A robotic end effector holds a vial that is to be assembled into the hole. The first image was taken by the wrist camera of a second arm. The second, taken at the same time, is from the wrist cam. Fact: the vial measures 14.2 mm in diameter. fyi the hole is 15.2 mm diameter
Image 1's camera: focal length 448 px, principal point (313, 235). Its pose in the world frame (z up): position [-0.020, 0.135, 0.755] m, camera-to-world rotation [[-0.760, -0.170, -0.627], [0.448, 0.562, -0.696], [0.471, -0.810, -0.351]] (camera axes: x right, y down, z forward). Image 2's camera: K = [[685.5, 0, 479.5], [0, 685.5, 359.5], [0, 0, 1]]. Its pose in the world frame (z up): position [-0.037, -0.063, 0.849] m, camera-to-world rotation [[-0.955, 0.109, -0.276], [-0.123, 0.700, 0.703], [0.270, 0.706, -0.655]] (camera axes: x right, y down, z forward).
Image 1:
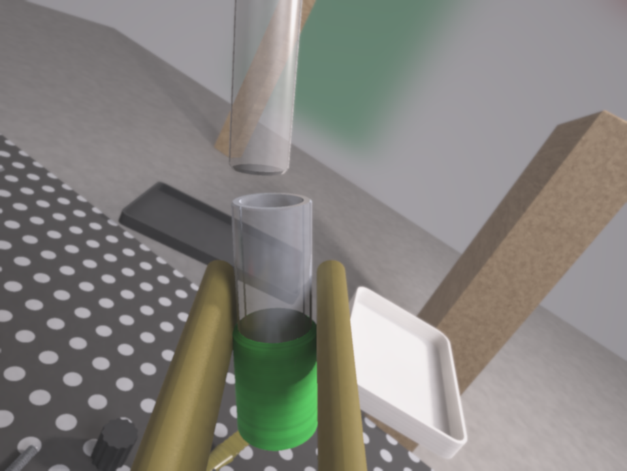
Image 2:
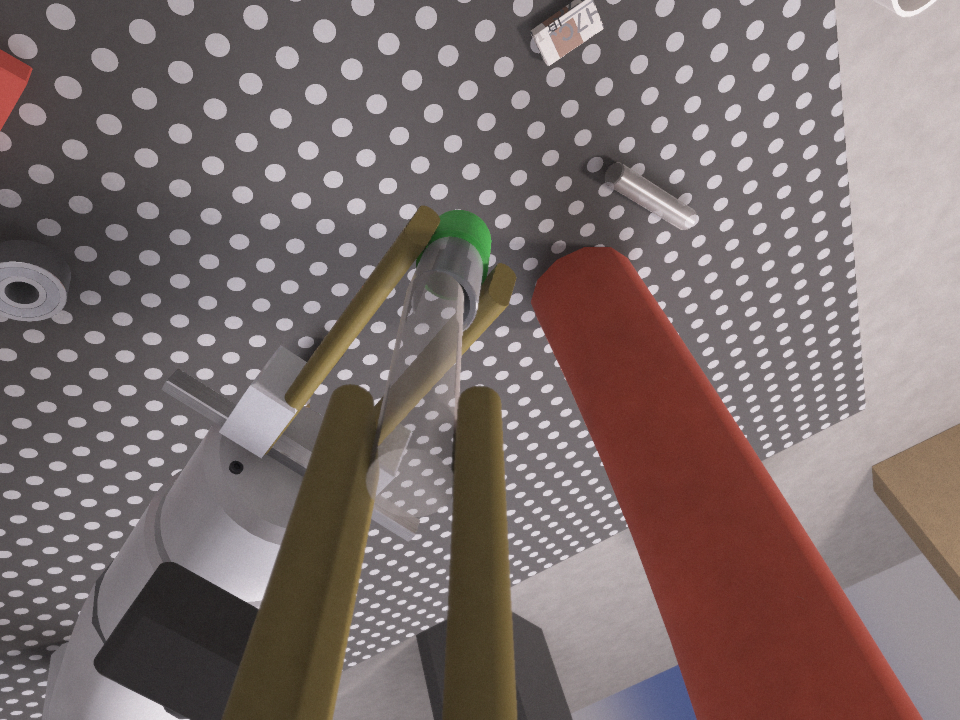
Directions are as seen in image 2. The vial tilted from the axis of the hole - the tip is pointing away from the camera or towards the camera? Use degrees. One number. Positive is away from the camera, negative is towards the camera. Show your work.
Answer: Tip at (435, 296)
50 mm back along its center line: (420, 412)
If it were straight, that would be at (405, 388)
The difference has a component of 19.5 px away from the camera
At about 4.83 px/mm, that's 19.5 / 4.83 = 4.0 mm
Its back end leans asin(4.0 / 50) = 5° that way, so its tip points towards the camera
Answer: -5
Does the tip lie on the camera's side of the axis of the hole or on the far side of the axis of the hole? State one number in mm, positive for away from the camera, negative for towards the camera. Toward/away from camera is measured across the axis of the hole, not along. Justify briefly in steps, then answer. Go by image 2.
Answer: Image 2: tip at (435, 296), hole at (440, 304)
Image 1: tip at (258, 169), hole at (271, 200)
Let g be the gap along the axis, d the offset away from image 2's camera, and s the offset to the right in image 2
s ≈ -2.0 mm
In image 2 it looks -1.6 mm out along the axis: 0.36 g + 0.93 d + 0.01 s = -1.6
In image 1 it looks 7.4 mm out along the axis: 0.98 g - 0.2 d + 0.05 s = 7.4
Solving: g = 6.8 mm, d = -4.3 mm
Answer: -4.3
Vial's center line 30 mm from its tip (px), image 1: (266, 32)
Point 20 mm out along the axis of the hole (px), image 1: (269, 112)
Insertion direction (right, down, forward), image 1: [0.00, 0.96, 0.28]
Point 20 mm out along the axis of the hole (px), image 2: (432, 334)
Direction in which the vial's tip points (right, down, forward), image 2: [0.00, -0.51, 0.86]
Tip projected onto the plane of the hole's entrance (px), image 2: (438, 287)
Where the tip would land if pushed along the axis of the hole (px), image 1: (259, 197)
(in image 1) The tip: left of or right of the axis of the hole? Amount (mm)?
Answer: Left, 2.9 mm
